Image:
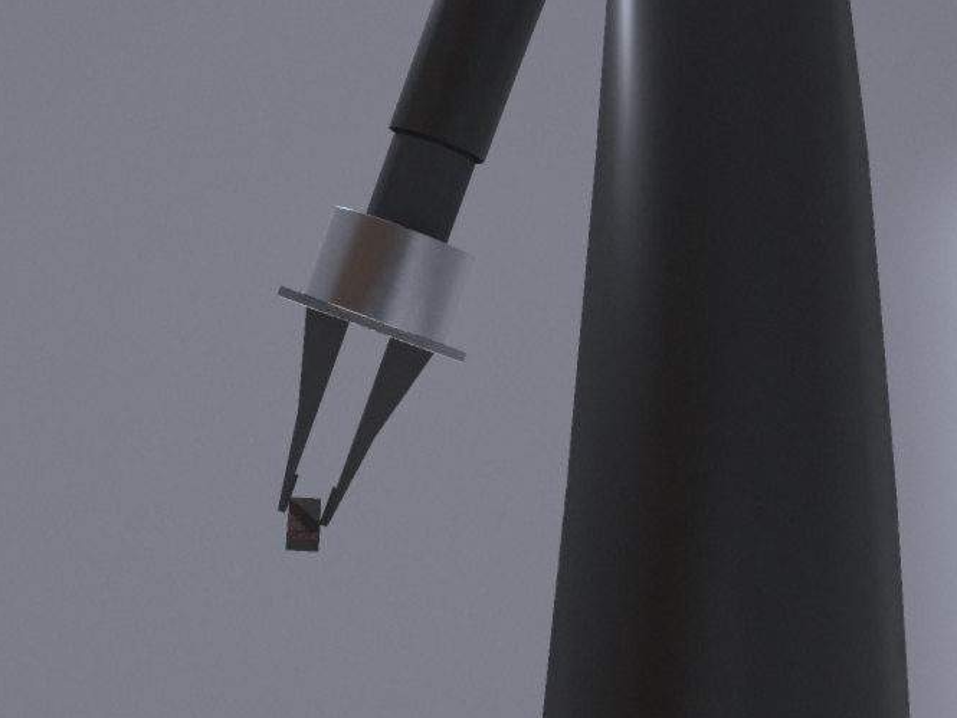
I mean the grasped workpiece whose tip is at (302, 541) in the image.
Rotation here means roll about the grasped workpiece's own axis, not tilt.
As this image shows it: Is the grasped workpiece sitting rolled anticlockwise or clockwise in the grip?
anticlockwise

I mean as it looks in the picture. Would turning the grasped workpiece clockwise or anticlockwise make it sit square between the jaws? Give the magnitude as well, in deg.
14° clockwise

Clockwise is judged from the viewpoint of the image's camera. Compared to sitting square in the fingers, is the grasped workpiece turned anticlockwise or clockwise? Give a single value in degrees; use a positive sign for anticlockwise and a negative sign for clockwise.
14

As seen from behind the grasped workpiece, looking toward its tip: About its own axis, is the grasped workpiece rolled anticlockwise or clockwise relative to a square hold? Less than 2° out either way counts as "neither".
clockwise
